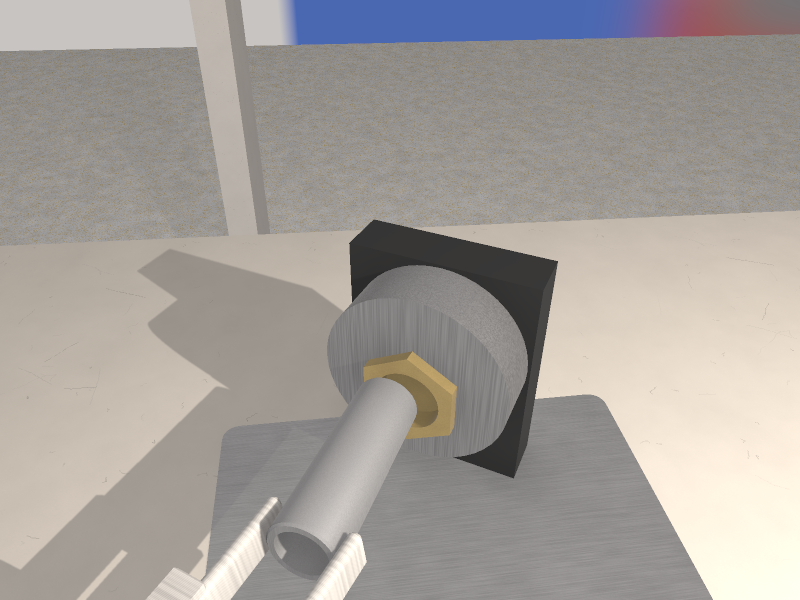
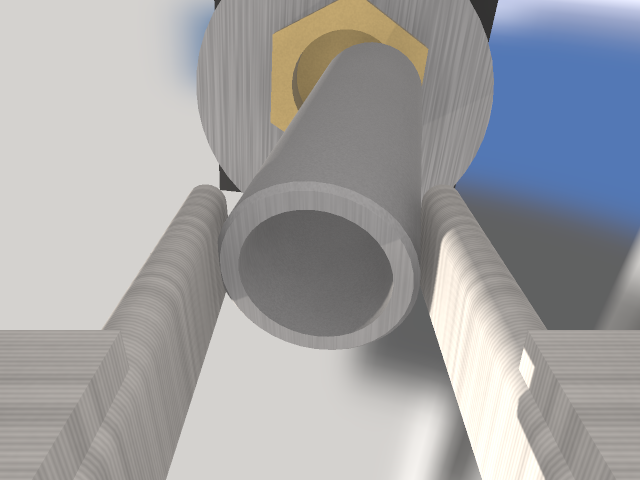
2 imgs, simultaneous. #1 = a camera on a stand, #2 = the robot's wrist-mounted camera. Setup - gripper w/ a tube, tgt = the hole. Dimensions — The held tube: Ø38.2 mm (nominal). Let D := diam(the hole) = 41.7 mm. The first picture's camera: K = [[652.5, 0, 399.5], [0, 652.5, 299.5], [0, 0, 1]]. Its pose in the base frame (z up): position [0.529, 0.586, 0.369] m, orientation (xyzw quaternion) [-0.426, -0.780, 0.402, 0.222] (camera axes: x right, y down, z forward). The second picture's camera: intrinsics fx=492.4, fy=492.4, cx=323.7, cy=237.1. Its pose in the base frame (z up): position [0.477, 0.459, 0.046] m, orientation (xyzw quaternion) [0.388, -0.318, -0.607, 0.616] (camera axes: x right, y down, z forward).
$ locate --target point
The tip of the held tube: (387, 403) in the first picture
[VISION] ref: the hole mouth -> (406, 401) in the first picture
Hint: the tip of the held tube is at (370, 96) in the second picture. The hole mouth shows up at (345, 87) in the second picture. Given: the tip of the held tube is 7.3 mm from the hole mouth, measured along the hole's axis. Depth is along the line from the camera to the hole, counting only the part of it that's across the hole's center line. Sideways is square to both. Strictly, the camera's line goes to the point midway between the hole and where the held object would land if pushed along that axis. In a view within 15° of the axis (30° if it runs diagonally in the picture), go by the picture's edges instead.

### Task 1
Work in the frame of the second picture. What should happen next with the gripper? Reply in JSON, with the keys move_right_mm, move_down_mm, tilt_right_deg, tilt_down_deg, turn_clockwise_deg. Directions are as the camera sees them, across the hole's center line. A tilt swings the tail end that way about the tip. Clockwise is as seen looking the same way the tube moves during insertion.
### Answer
{"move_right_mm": -9.5, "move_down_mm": -1.4, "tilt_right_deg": 5, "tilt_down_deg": -3, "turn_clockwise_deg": 0}
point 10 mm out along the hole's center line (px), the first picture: (399, 411)
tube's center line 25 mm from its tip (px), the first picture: (371, 430)
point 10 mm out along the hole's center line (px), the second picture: (344, 93)
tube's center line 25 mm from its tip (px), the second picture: (363, 118)
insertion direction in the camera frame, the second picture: [0.08, -0.49, 0.87]
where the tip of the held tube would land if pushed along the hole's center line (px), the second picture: (370, 91)
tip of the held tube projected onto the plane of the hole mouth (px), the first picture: (392, 395)
